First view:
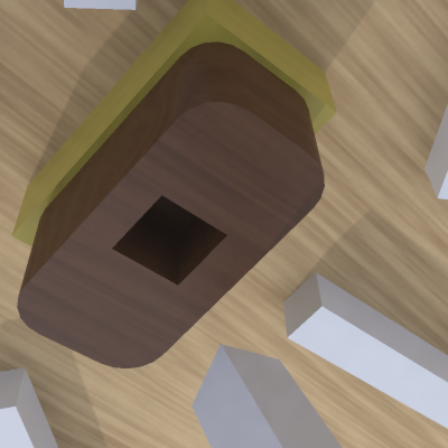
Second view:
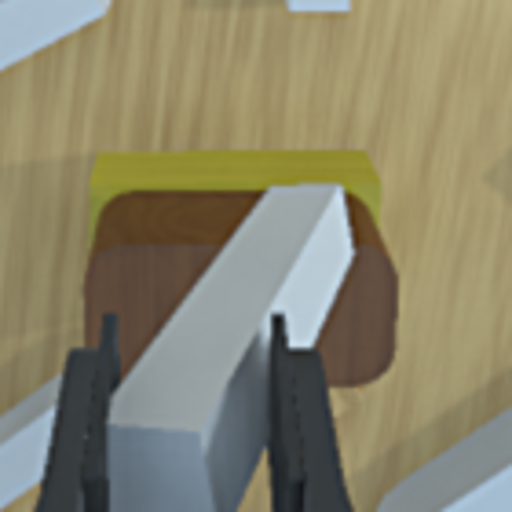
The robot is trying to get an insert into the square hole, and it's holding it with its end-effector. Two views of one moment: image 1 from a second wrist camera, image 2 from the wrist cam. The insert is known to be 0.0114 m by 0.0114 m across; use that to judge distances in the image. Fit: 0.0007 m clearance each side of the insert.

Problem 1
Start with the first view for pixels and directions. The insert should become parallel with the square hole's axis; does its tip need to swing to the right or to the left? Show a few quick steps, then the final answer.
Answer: Tip at (236, 382)
10 mm back along its center line: (254, 413)
If it were straight, that would be at (238, 430)
The difference has a component of 15.7 px to the right
At about 6.41 px/mm, that's 15.7 / 6.41 = 2.4 mm
Its rear end leans asin(2.4 / 10) = 14° that way, so its tip points to the left
=> right
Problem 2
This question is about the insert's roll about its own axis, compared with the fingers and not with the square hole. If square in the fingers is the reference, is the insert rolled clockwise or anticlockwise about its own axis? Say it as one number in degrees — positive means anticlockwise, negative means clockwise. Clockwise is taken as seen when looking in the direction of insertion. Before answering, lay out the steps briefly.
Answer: Across its tip, its midline runs from (222, 412) to (250, 351)
Square in the fingers, that would run from (216, 410) to (256, 353)
So it's rolled about 11° anticlockwise
=> 11
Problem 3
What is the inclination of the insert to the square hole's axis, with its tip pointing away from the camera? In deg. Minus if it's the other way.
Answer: 17
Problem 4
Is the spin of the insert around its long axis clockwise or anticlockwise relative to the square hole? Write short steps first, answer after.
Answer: Across its tip, its midline runs from (222, 412) to (250, 351)
Matched to the square hole, that would run from (216, 410) to (256, 354)
So it's rolled about 11° anticlockwise
=> anticlockwise
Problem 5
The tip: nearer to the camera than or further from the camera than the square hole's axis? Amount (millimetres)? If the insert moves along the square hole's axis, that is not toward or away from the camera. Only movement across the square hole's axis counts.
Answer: further, 23.3 mm
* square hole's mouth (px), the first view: (170, 241)
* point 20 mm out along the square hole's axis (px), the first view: (165, 330)
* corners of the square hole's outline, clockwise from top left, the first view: (162, 195), (227, 235), (177, 285), (111, 248)
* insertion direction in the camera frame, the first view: [-0.16, -0.52, 0.84]
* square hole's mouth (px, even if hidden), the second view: (235, 320)
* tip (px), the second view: (311, 220)
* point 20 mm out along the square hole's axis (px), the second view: (241, 397)
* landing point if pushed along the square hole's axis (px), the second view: (304, 195)
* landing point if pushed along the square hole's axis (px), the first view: (234, 344)
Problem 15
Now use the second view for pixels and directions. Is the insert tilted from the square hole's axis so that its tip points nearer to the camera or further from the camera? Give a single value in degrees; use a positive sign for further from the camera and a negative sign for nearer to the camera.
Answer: 5
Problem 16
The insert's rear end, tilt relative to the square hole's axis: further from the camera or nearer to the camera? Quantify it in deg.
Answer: nearer, 5 degrees
